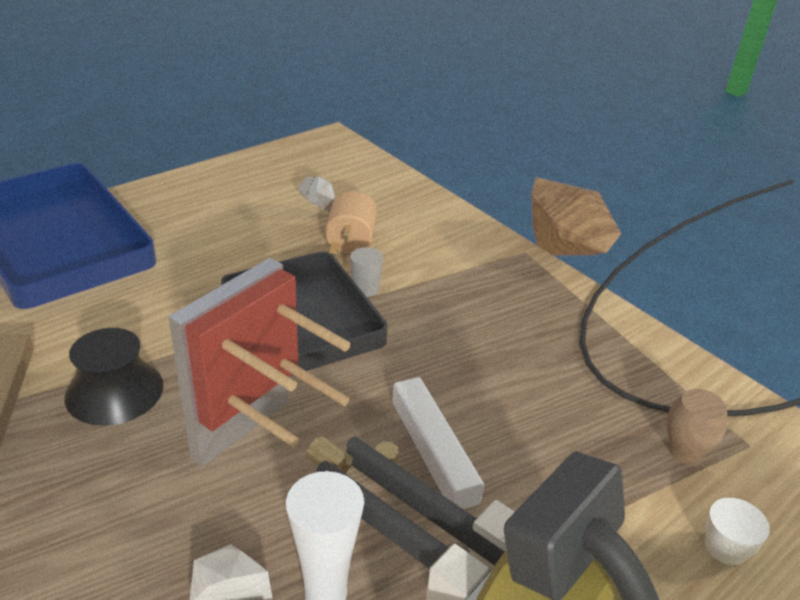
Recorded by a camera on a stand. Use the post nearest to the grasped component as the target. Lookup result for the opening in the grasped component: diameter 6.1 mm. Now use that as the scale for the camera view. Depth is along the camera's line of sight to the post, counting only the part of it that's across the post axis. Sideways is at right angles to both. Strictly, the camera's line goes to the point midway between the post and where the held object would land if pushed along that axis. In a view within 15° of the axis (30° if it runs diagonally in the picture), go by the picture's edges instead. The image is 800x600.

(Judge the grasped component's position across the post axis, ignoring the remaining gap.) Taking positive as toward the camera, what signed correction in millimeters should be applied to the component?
+4 mm
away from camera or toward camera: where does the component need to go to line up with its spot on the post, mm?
toward camera, 4 mm
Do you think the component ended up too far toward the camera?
No
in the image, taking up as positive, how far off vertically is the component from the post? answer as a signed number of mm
+4 mm
